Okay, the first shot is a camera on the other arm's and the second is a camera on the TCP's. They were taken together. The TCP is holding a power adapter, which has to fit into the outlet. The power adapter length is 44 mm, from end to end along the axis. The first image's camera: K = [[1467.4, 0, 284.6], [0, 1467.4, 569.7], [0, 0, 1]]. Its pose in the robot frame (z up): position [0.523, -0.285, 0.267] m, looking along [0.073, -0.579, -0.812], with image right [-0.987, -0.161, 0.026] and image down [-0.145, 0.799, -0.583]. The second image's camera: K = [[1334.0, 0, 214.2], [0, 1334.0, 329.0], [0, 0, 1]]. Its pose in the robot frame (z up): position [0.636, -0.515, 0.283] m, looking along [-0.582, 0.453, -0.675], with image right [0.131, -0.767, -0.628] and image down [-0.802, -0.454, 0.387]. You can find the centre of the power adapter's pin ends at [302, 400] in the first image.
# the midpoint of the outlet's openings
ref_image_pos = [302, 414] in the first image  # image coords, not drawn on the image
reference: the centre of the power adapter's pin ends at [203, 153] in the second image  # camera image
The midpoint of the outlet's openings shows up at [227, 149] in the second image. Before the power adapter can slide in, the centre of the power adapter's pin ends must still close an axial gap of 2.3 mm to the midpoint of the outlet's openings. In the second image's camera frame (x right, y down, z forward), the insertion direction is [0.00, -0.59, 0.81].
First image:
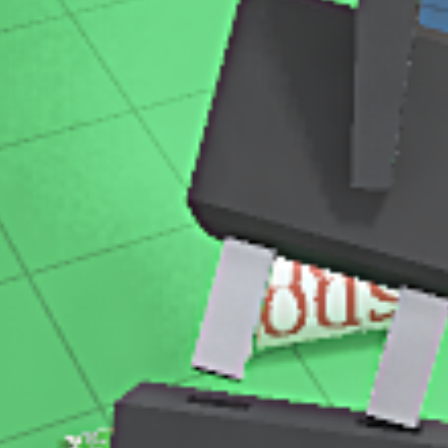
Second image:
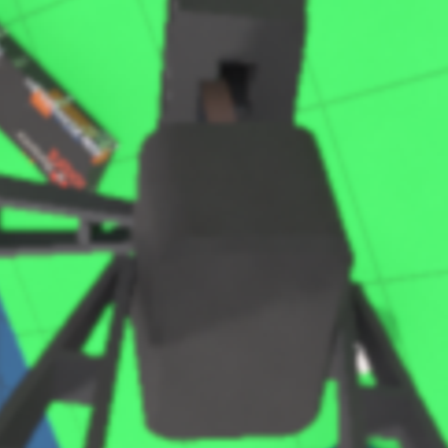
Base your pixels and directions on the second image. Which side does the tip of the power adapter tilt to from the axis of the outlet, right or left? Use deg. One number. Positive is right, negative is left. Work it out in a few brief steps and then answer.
Tip at [203, 153]
30 mm back along its center line: [231, 283]
If it were straight, that would be at [201, 258]
The difference has a component of 29.5 px right
At about 7.18 px/mm, that's 29.5 / 7.18 = 4.1 mm
Its back end leans asin(4.1 / 30) = 8° that way, so its tip points left
=> -8
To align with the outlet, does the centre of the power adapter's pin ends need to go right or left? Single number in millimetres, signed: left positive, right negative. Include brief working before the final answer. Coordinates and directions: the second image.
Tip at [203, 153], outlet at [227, 149]
Gap along the axis ≈ 2.3 mm
Pushed straight in, it lands at [203, 146]
Its miss has a component of 24.3 px left
Scale that way ≈ 6.34 px/mm
Offset = 24.3 / 6.34 = 3.8 mm
=> -3.8
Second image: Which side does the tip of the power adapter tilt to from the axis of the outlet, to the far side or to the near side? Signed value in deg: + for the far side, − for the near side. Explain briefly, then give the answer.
If it were straight, the power adapter would be seen about 28° from end-on
It's seen about 38° from end-on
Its back end leans 38 - 28 = 10° to the far side, so its tip points to the near side
=> -10
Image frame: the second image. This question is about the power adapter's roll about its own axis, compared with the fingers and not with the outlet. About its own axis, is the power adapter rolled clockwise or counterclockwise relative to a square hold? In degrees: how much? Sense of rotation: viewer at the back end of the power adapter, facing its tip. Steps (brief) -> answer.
Across its tip, its midline runs from [190, 153] to [215, 153]
Square in the fingers, that would run from [190, 154] to [215, 153]
So it's rolled about 0°
=> 0°
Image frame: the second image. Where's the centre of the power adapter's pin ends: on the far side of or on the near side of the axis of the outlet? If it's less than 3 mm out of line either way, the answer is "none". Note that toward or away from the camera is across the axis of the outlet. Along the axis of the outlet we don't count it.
none
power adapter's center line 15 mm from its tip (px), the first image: [336, 280]
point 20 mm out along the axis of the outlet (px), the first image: [323, 252]
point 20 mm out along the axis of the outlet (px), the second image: [228, 215]
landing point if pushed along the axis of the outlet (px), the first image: [300, 418]
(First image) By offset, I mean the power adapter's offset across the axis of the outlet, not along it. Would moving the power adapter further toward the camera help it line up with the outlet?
No
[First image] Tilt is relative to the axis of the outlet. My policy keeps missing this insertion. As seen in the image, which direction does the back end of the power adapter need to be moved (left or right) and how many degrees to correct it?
Left, 8 degrees
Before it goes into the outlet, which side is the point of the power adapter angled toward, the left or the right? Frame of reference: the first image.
It's angled toward the left.
